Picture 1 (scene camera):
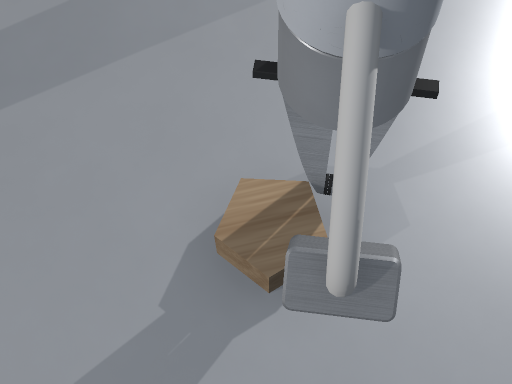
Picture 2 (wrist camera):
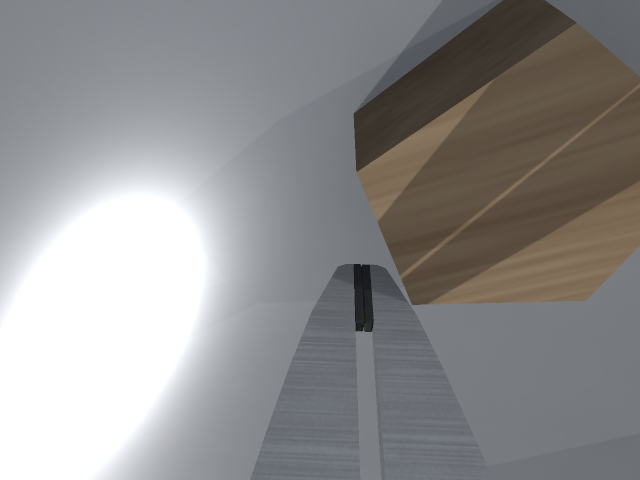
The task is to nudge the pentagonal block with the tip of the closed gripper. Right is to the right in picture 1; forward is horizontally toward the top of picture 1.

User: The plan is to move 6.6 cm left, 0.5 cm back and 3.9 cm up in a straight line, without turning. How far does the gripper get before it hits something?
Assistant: About 0.1 cm
